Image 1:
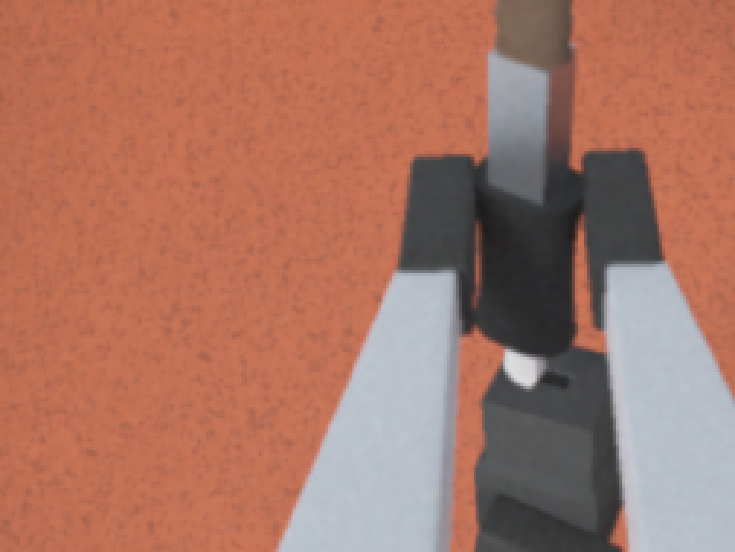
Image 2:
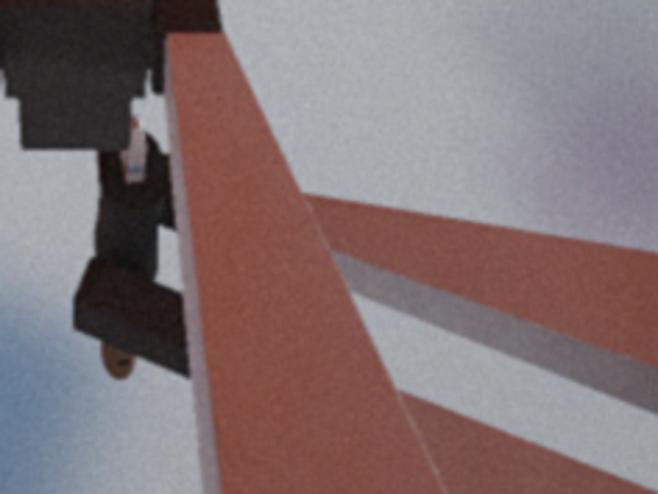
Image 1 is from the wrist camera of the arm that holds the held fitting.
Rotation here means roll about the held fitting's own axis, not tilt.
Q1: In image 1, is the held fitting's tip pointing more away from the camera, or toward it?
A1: away
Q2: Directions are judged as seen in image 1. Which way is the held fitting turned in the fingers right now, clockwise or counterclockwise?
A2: clockwise
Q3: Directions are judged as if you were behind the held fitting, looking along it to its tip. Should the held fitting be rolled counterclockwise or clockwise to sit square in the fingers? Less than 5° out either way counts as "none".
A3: counterclockwise
